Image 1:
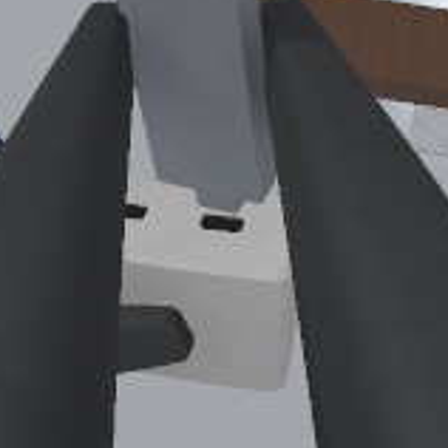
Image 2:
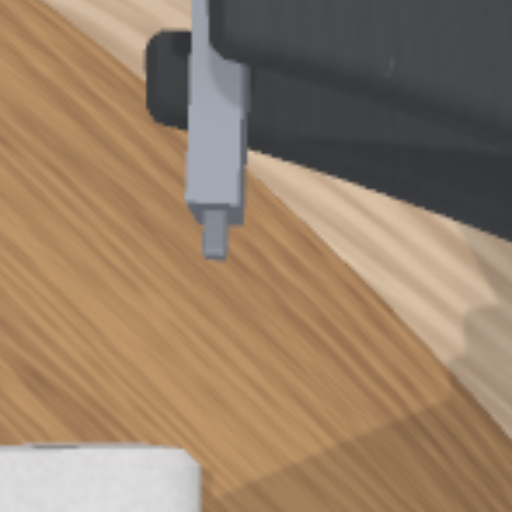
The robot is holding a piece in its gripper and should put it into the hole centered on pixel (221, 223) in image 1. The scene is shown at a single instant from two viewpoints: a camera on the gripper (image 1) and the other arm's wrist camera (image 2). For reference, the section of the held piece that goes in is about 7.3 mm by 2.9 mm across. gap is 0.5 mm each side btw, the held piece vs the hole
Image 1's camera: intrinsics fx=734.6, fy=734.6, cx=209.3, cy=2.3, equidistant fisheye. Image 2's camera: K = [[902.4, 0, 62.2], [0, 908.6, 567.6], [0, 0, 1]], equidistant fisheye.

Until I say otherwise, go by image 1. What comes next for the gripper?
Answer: Swing the piece's rear end 6° to the right and 2° away from the viewer, pivoting on its tip. Turn it 14° anticlockwise, as seen from its rear end. Move the piece 21.3 mm away from the viewer. Then guide it straight in.
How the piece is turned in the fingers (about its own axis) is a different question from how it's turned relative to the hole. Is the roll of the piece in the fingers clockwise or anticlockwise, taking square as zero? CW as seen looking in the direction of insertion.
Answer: clockwise
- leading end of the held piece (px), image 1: (220, 204)
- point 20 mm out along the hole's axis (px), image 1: (220, 148)
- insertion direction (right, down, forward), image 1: [0.03, 0.90, 0.44]
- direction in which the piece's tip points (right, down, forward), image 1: [0.13, 0.87, 0.47]
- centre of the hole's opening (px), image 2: (56, 445)
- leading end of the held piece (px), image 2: (214, 257)
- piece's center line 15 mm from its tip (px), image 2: (219, 147)
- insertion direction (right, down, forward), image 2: [0.01, 0.99, 0.15]
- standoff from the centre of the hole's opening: 24.6 mm
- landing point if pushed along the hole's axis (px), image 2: (216, 444)
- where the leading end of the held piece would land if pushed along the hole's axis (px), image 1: (223, 300)
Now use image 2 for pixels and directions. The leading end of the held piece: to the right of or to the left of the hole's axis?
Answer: right
